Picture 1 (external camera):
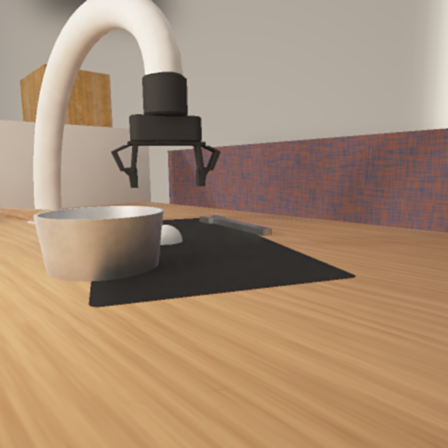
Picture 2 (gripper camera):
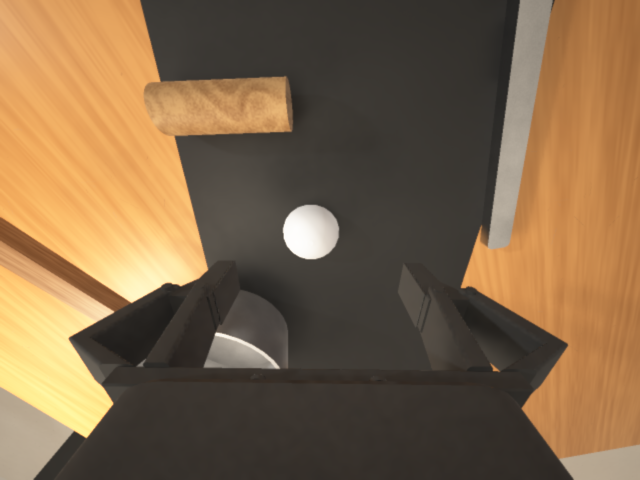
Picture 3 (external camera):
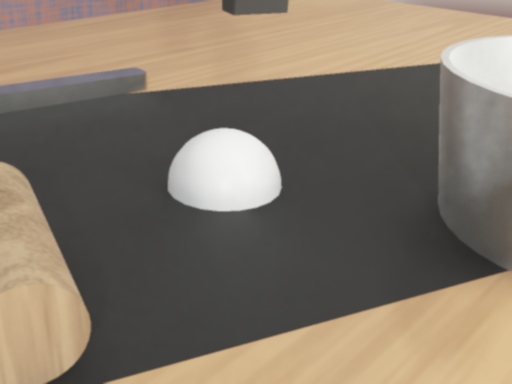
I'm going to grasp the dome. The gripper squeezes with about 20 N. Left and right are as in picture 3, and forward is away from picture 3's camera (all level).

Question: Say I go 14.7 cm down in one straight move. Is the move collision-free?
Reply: No
